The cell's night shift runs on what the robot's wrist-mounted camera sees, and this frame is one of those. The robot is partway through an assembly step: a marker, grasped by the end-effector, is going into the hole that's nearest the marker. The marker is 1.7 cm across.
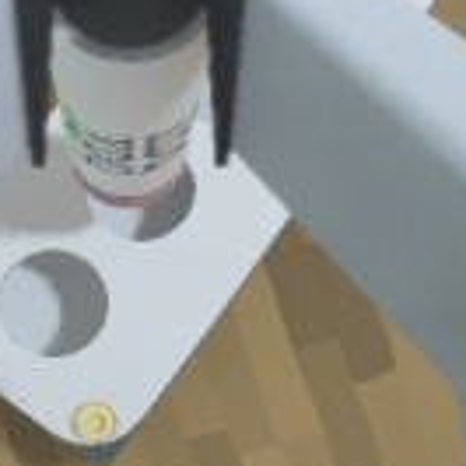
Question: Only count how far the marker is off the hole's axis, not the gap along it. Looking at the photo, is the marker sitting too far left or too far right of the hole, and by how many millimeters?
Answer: Too far left, 2 mm

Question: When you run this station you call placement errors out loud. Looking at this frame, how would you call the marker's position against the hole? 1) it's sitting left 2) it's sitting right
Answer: 1

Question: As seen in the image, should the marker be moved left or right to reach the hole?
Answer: Right
